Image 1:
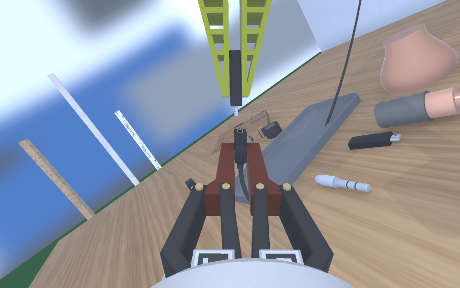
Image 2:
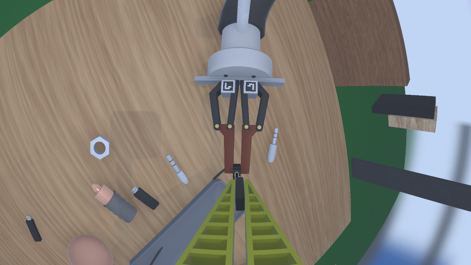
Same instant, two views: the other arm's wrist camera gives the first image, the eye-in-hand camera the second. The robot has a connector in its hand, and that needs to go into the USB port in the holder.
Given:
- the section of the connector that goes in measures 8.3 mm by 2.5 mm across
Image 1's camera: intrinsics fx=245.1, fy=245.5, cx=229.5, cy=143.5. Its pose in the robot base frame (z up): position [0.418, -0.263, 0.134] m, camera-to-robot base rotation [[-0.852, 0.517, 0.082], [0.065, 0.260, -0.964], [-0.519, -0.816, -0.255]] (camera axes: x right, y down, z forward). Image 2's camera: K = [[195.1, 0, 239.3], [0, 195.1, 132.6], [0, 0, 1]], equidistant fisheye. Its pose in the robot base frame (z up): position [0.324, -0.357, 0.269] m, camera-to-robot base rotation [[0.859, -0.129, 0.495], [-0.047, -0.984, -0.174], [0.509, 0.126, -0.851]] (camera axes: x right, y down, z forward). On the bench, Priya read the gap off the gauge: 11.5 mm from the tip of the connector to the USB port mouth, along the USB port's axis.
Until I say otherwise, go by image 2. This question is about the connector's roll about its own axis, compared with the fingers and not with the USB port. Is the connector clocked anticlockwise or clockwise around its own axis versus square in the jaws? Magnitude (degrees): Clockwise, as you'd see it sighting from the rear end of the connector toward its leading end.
Can't tell exactly from this view: probably between 12° clockwise and 22° anticlockwise. A closer look or another angle would help.

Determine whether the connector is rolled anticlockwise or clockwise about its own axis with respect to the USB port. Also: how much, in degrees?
Hard to tell from this view: probably between 18° clockwise and 17° anticlockwise. A closer look or another angle would help.

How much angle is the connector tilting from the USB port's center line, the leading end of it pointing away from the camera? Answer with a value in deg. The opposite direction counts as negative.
-7

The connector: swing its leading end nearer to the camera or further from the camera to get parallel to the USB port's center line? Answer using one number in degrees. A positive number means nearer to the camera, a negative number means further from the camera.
-7
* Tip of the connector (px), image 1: (236, 115)
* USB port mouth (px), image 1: (240, 130)
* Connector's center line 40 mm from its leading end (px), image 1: (234, 58)
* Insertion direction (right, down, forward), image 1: [0.01, 0.96, 0.28]
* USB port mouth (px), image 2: (236, 176)
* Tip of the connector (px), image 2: (239, 179)
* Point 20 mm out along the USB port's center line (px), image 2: (236, 183)
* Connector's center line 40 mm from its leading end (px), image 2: (240, 201)
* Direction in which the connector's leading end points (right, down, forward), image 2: [-0.02, -0.28, 0.96]
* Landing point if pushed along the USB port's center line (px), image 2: (239, 175)
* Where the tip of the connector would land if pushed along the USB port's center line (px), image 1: (236, 131)
